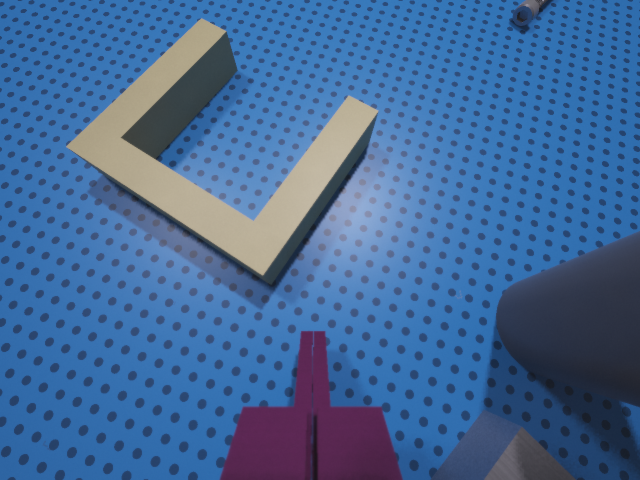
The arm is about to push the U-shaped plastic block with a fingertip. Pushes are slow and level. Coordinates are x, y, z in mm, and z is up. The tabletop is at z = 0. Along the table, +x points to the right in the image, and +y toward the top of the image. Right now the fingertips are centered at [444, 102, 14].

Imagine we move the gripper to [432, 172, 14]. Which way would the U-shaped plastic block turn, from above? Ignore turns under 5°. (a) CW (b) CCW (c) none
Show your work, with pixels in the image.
The push goes from [312, 356] to [288, 194].
In the image, it goes mostly up.
The center of mass is at [220, 160].
The push's line passes right of the center of mass.
Pushing up, right of the center of mass, turns it counterclockwise.
Answer: b
